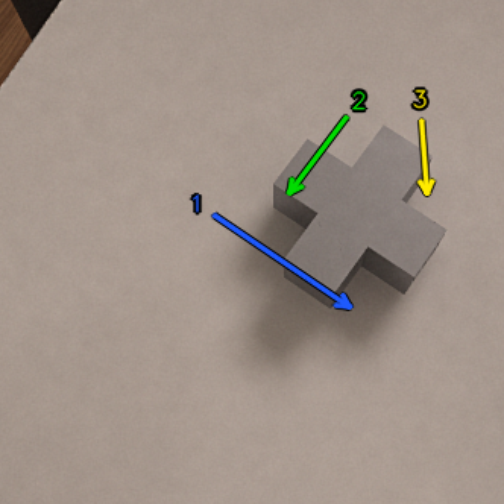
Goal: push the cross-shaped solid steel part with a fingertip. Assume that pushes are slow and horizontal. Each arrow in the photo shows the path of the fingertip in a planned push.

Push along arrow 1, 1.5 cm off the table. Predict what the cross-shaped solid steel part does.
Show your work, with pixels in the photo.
The push goes from [214, 215] to [349, 306].
In the photo, it goes mostly right.
The center of mass is at [356, 218].
The push's line passes below the center of mass.
Pushing right, below the center of mass, turns it counterclockwise.
Answer: It slides, and turns counterclockwise by about 45° (seen from above).
